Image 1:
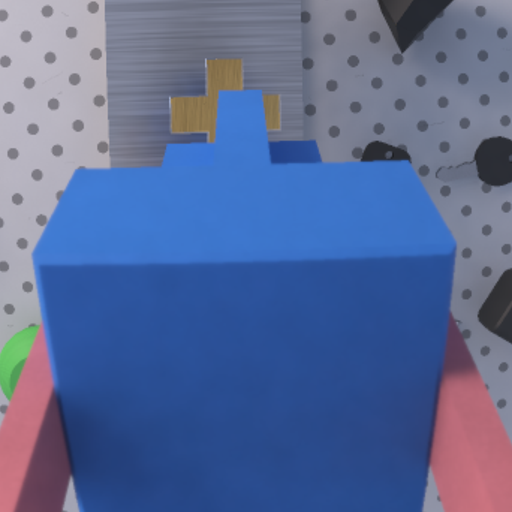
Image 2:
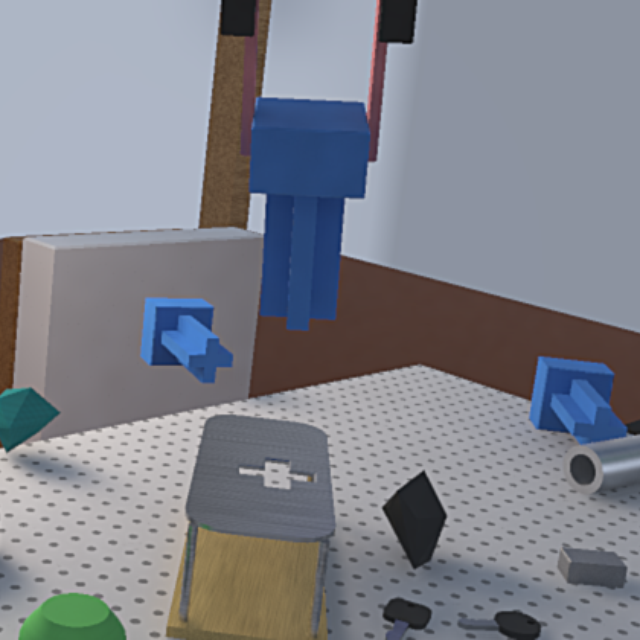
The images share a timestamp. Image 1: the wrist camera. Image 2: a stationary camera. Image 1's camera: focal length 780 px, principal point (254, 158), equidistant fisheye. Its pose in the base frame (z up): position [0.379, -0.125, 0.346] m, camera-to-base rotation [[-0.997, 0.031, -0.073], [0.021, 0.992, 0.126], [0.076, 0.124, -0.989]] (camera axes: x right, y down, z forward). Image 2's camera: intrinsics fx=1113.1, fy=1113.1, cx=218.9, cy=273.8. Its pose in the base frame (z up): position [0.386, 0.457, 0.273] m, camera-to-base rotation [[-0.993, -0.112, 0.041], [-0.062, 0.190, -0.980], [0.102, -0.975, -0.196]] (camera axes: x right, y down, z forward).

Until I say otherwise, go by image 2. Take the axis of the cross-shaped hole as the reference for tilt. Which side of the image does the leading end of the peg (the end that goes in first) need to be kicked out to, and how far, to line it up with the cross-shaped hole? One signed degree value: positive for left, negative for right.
3°
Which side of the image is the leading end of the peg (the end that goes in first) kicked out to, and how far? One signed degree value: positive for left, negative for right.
-3°
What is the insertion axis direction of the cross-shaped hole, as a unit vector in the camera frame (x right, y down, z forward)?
[-0.10, 0.98, 0.20]
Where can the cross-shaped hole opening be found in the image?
(277, 472)
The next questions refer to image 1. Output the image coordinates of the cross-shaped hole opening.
(225, 113)
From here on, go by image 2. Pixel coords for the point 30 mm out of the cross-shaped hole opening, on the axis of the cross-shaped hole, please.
(283, 419)
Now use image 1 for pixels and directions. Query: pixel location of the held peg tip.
(242, 161)
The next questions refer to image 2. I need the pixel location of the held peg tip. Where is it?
(297, 313)
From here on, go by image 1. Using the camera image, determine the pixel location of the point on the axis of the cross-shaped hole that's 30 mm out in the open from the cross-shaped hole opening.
(229, 119)
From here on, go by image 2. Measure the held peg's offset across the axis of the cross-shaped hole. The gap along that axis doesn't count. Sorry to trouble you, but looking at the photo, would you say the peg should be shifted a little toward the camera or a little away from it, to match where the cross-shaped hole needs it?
away
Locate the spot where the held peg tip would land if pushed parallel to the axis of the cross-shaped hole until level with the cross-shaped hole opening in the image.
(277, 477)
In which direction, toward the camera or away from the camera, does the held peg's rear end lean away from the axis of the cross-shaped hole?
toward
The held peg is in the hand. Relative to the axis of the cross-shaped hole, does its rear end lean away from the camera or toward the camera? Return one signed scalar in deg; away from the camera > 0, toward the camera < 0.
-13
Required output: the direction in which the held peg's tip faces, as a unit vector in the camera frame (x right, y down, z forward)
[-0.03, 0.91, 0.41]
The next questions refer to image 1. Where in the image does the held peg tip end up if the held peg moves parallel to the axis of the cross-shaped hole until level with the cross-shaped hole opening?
(227, 131)
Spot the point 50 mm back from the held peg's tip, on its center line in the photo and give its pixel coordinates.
(244, 248)
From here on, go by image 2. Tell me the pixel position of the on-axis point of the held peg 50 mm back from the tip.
(303, 221)
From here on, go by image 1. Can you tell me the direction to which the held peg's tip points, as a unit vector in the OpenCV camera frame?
[-0.02, -0.34, 0.94]
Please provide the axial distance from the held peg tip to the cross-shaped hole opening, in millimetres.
89.4 mm
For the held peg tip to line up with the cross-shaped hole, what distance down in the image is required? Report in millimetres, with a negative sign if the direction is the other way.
-6.5
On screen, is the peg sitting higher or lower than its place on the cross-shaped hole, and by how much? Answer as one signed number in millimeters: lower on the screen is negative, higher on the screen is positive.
-6.5 mm
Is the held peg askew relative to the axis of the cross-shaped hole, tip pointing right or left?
right
